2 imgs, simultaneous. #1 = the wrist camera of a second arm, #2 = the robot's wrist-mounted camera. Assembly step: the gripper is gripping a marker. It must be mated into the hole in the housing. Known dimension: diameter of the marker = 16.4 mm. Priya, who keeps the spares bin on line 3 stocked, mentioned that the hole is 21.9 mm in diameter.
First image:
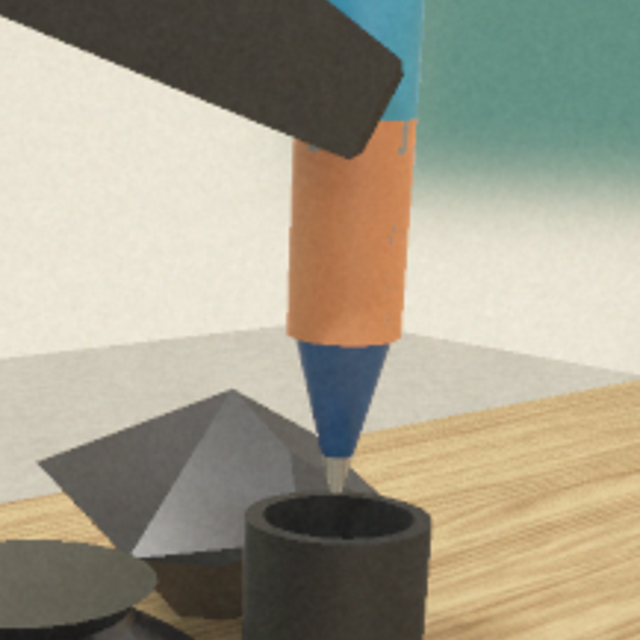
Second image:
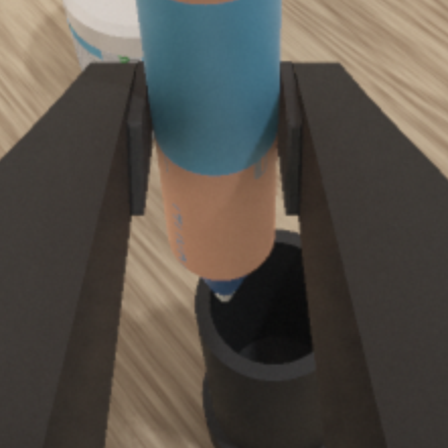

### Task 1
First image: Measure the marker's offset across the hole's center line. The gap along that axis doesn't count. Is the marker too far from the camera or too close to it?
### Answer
Too far from the camera, by 8 mm.

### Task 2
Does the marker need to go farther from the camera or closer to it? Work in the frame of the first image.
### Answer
Closer to the camera, by 8 mm.

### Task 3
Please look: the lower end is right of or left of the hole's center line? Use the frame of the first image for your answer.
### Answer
left

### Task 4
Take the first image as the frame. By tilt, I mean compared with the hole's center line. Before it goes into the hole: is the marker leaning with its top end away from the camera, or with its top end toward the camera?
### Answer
toward
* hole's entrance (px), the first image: [338, 516]
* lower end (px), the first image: [335, 491]
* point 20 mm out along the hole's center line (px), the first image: [345, 376]
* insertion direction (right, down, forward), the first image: [-0.02, 0.92, 0.39]
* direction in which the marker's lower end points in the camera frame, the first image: [-0.02, 0.90, 0.43]
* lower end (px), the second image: [225, 297]
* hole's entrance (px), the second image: [273, 300]
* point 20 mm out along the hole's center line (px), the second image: [270, 244]
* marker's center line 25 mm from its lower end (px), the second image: [221, 223]
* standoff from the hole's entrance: 1 mm
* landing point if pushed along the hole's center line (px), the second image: [225, 300]
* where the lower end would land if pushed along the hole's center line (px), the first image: [334, 500]

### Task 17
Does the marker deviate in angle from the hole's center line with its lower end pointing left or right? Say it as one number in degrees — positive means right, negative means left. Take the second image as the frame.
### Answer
-2

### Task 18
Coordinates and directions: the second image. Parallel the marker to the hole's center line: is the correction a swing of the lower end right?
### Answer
yes
